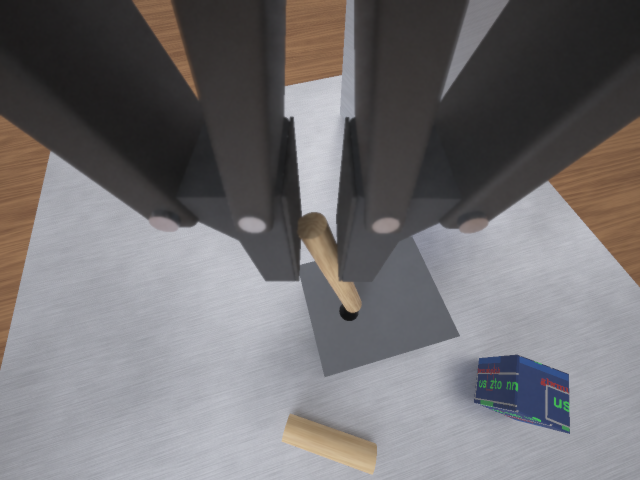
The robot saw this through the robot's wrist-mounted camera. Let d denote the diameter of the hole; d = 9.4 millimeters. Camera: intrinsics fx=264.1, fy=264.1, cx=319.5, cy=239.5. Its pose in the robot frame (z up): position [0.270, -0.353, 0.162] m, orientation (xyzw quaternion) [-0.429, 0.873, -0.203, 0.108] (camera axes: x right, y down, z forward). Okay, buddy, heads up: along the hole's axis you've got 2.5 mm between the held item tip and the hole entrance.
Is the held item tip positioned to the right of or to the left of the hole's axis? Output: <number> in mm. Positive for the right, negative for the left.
1.9
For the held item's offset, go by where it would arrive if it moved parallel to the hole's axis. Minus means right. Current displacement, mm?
-1.9 mm
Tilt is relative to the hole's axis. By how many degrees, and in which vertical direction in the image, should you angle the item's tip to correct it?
4° up
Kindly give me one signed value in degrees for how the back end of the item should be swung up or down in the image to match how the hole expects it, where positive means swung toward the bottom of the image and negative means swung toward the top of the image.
+4°
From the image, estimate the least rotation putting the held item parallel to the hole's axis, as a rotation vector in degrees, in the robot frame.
[9, -12, 0]
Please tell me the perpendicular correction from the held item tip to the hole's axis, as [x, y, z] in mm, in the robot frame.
[-1.2, 3.3, 0.0]
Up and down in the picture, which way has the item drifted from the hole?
Up
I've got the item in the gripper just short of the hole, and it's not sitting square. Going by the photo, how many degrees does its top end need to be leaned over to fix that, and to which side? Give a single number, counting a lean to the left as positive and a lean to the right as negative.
-14°
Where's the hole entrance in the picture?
(348, 311)
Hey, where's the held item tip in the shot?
(352, 303)
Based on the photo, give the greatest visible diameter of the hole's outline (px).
20 px
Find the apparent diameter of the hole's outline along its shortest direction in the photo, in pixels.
19 px
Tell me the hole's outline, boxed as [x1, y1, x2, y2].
[339, 301, 358, 321]
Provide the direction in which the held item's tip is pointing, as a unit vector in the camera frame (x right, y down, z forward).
[0.26, 0.49, 0.83]
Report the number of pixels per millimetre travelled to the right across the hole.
2.1
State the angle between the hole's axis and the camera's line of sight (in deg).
13°
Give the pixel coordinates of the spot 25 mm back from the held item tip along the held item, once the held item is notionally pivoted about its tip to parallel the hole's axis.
(359, 288)
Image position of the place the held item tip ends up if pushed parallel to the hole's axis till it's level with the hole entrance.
(352, 304)
